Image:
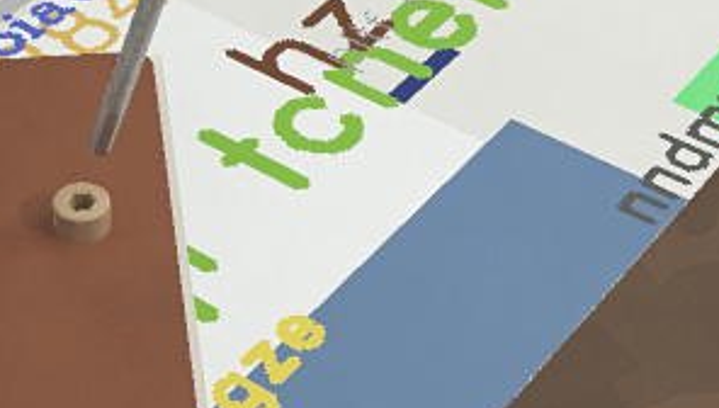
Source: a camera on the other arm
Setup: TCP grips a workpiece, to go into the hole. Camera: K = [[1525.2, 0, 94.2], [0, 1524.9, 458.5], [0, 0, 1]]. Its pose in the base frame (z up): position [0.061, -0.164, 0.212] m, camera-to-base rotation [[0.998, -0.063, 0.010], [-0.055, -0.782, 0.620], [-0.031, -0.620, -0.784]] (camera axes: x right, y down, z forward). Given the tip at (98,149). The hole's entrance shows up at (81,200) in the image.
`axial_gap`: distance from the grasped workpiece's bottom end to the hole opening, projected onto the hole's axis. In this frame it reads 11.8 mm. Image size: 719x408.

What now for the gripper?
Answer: Swing the workpiece's top 17 deg left, pivoting on its tip. Roll it 2 deg counterclockwise, as seen from its top. Shift the workpiece 4 mm left. Then guide it straight in.
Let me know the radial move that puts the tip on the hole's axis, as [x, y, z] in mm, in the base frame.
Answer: [-3.6, -0.1, 0.0]
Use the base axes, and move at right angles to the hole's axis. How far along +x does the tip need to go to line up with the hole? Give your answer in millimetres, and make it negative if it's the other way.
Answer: -4
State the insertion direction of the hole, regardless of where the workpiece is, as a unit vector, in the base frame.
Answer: [0.00, 0.00, -1.00]
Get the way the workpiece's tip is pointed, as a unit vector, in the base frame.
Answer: [-0.29, 0.04, -0.96]
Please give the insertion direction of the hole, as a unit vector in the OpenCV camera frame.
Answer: [0.03, 0.62, 0.78]
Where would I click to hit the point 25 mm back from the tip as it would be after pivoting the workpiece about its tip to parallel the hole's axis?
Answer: (93,32)
